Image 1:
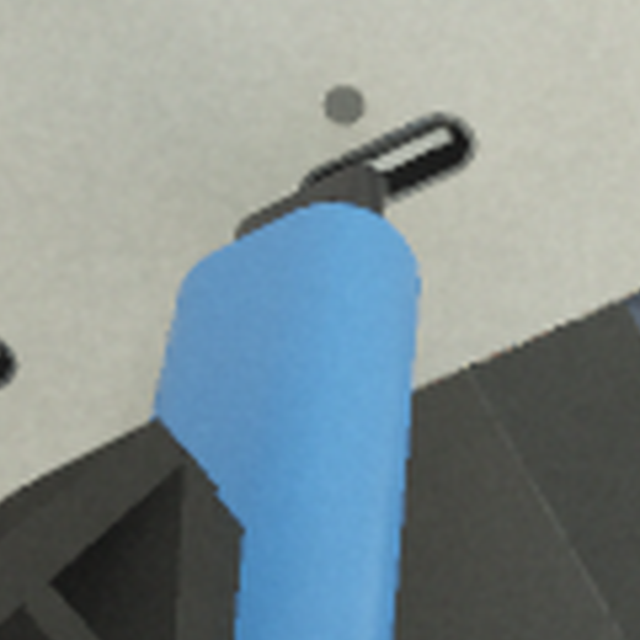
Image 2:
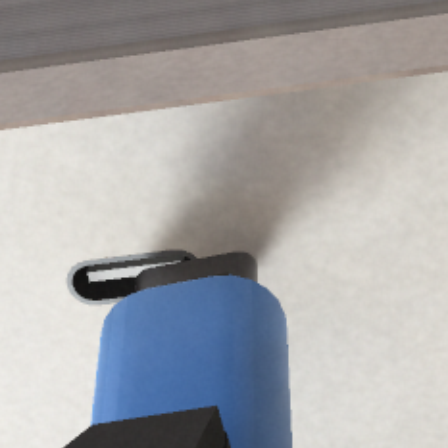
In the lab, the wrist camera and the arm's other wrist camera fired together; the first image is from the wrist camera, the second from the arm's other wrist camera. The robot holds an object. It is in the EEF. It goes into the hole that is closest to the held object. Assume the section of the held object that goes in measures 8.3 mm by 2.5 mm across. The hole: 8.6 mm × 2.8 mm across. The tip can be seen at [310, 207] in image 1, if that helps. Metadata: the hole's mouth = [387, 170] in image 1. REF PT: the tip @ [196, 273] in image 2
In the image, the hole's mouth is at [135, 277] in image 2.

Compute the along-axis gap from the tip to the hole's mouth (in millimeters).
0.3 mm

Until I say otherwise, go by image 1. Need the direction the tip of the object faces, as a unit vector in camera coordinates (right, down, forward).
[0.04, -0.60, 0.80]

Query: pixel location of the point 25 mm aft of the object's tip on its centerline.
[260, 534]

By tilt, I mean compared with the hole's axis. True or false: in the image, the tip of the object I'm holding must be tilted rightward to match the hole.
False

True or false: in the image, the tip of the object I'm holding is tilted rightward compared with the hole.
True

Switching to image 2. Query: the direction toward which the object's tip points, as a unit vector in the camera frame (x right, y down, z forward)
[-0.05, -0.58, 0.81]

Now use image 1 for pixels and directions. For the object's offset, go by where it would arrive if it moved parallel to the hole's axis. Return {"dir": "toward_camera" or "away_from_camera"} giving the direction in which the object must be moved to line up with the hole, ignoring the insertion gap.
{"dir": "toward_camera"}

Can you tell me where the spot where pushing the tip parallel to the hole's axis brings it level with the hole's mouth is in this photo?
[311, 204]

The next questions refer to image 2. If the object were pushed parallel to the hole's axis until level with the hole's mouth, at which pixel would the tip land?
[196, 270]

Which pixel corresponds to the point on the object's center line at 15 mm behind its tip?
[192, 401]

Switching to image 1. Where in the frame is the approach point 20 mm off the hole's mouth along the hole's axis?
[380, 408]

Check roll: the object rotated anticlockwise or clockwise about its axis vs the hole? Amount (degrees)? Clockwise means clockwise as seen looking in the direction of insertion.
Anticlockwise, 2.5°

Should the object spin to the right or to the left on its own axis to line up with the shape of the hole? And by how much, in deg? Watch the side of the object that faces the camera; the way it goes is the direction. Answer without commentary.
Right, 2.5°

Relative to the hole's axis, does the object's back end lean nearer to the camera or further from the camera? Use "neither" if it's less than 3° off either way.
neither

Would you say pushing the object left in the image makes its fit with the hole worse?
Yes

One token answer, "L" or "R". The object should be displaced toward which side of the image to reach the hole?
R
